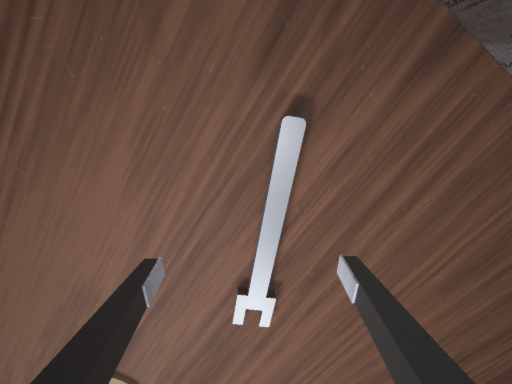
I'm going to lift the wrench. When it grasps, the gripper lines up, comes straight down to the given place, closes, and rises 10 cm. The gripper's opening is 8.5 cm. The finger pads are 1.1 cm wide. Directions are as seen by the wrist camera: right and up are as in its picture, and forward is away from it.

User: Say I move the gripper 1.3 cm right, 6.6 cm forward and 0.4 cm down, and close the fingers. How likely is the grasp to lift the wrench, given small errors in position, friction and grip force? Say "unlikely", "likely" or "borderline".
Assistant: likely
